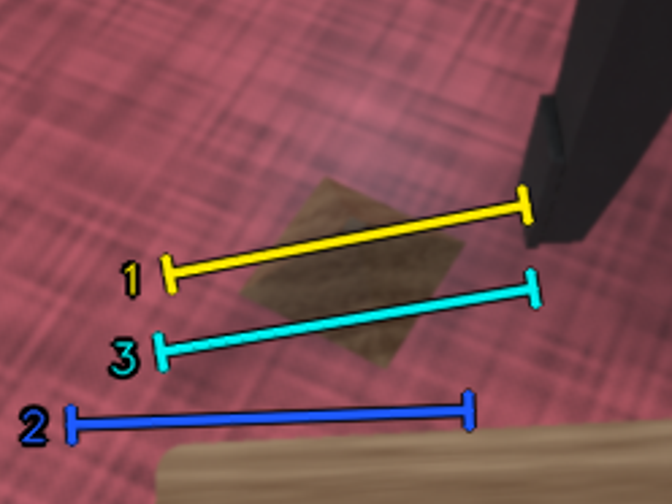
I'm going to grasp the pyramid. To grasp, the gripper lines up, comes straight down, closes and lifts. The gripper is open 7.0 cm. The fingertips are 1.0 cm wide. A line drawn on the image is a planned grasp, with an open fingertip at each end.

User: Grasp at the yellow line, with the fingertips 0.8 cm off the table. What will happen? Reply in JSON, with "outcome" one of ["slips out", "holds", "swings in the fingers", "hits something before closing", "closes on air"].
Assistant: {"outcome": "slips out"}
